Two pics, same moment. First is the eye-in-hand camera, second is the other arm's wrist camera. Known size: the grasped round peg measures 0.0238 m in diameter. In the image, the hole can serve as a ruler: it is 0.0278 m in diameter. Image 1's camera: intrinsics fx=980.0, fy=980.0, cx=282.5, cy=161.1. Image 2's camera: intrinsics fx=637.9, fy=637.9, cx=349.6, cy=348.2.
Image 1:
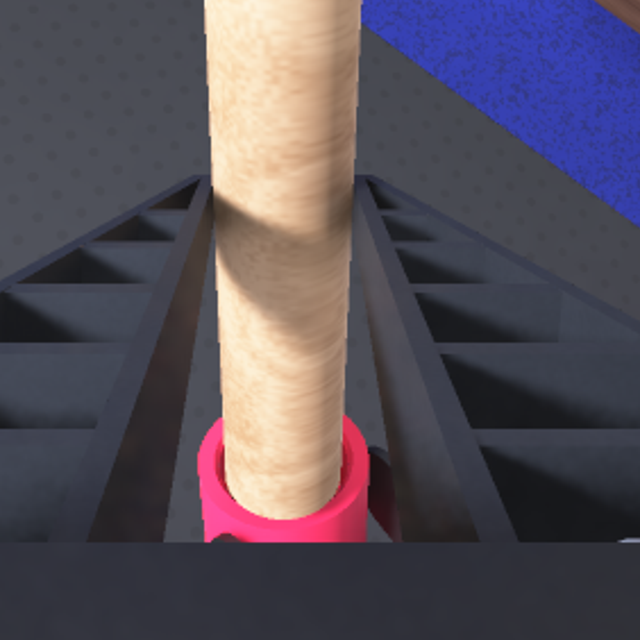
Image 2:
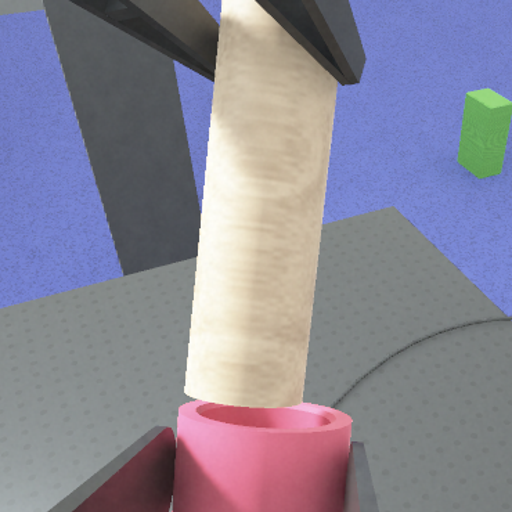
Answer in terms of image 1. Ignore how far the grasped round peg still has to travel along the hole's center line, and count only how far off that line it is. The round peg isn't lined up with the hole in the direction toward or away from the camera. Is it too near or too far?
Too near
